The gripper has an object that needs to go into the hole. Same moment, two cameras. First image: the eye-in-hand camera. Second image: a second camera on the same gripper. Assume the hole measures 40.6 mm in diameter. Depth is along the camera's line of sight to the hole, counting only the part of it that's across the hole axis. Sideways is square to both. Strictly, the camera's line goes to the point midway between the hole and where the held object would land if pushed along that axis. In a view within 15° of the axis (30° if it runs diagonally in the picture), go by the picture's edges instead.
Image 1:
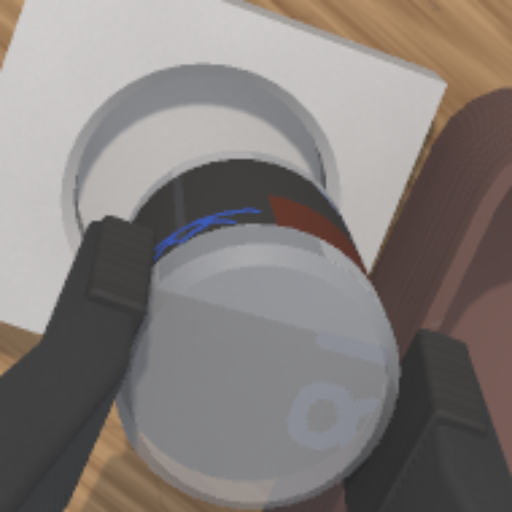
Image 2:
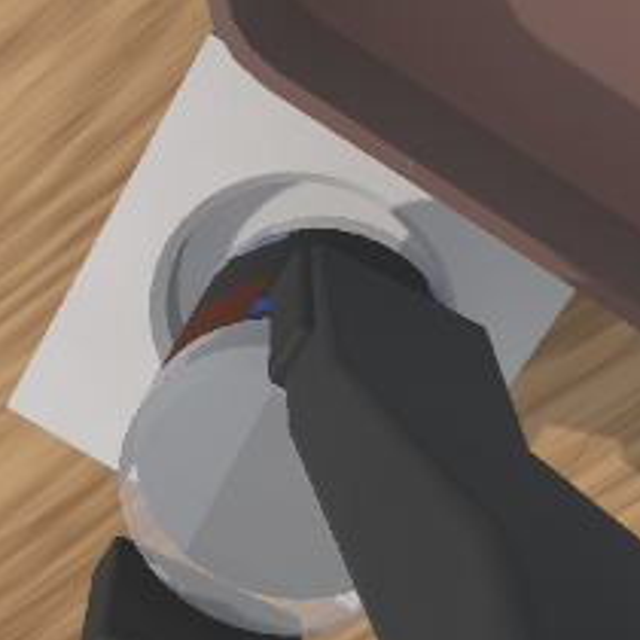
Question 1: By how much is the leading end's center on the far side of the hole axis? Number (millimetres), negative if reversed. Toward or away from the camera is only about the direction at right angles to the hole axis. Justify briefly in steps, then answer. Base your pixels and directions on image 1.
Image 1: leading end at [234, 257], hole at [202, 201]
Image 2: leading end at [330, 334], hole at [301, 322]
Let g be the gap along the axis, d the offset away from image 1's camera, and s the offset to the right in image 1
s ≈ 3.5 mm
In image 1 it looks 9.1 mm out along the axis: 0.28 g + 0.96 d - 0.03 s = 9.1
In image 2 it looks -0.1 mm out along the axis: 0.41 g - 0.36 d - 0.84 s = -0.1
Solving: g = 12.2 mm, d = 6.0 mm
Answer: 6.0

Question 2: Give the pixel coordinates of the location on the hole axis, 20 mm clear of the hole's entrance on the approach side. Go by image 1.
[207, 239]

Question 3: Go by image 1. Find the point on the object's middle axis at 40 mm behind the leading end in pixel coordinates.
[255, 365]

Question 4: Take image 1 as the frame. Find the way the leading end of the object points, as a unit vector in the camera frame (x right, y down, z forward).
[-0.08, -0.25, 0.97]

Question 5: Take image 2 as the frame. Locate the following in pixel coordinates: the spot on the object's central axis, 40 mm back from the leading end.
[282, 475]

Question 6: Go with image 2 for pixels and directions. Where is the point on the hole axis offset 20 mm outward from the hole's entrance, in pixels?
[275, 379]

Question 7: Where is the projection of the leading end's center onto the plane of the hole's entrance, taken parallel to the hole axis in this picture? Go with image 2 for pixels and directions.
[343, 301]

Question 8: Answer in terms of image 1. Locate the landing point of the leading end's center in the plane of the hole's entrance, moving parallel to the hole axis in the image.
[229, 233]
